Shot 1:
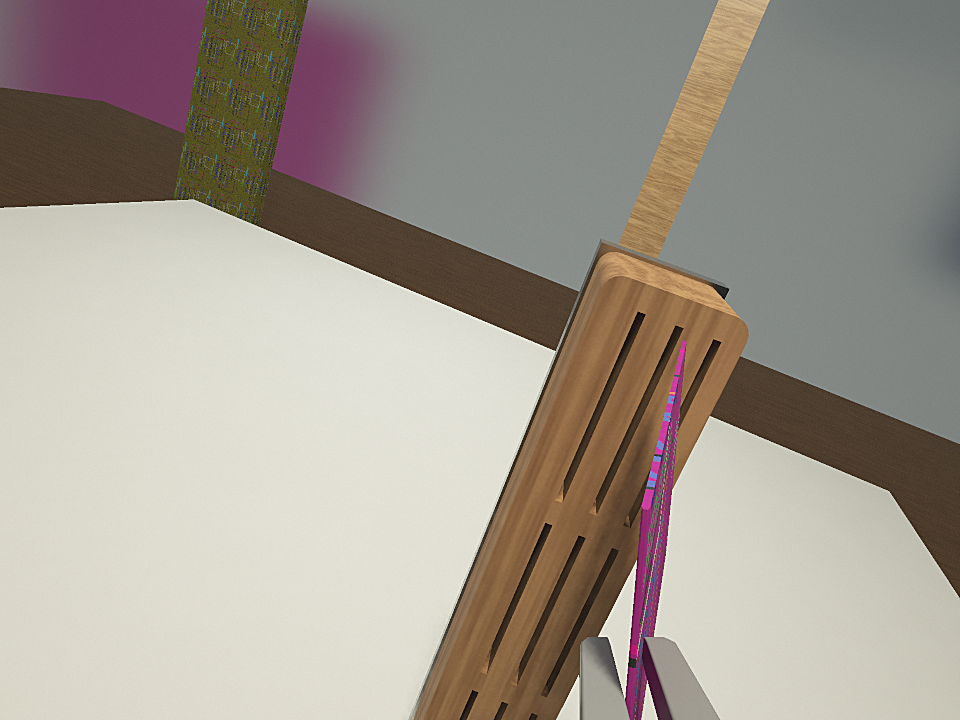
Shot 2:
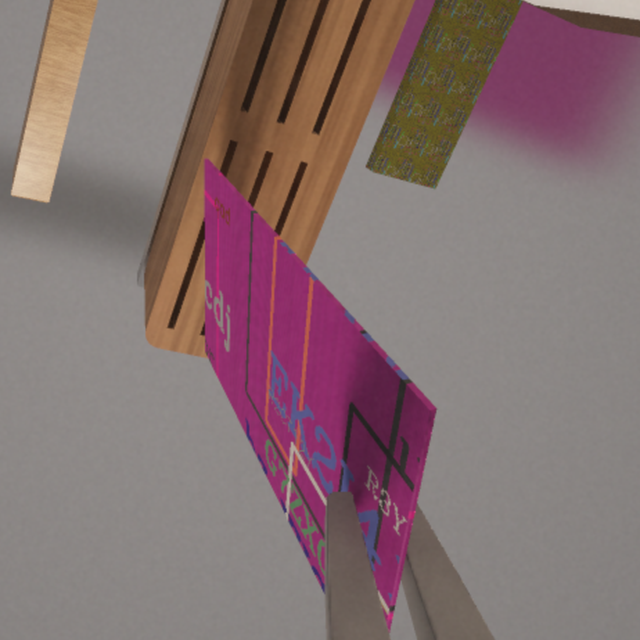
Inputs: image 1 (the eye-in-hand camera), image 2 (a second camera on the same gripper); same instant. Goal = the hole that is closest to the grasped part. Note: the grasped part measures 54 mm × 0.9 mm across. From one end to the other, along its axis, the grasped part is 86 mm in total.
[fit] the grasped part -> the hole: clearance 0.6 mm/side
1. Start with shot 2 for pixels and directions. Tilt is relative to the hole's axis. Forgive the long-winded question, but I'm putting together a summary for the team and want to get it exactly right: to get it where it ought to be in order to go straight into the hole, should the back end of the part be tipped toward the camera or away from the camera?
Toward
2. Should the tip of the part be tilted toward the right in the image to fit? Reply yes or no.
yes
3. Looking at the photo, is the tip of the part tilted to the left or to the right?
To the left.
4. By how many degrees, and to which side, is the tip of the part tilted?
10.2° to the left
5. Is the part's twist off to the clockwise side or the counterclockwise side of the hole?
counterclockwise
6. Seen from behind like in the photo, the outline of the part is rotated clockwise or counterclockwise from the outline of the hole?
counterclockwise
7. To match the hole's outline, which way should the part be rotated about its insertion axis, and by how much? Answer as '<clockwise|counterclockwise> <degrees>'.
clockwise 18.6
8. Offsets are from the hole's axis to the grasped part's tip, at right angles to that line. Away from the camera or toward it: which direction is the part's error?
Away from the camera.
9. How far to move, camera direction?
1.5 mm toward the camera.
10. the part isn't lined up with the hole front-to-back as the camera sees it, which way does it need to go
forward, toward the camera
